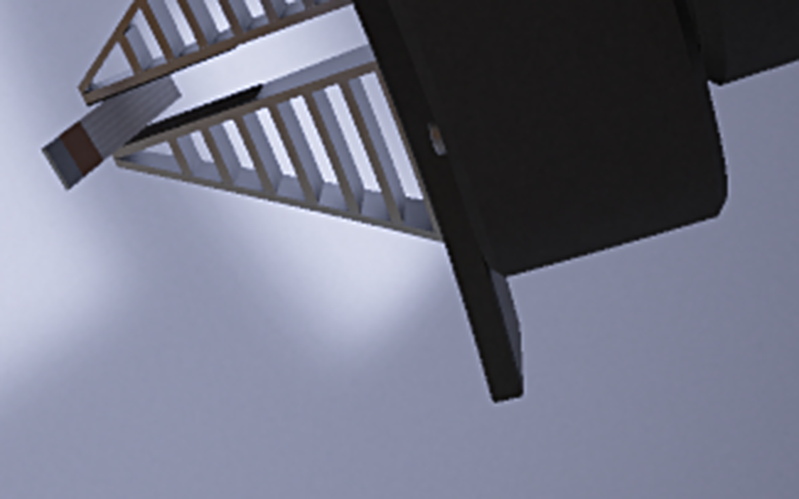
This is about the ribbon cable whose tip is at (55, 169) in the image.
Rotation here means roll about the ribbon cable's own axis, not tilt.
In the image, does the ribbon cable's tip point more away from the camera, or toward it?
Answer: toward

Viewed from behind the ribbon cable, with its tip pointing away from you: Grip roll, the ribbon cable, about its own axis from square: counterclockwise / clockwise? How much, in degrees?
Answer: clockwise, 7°
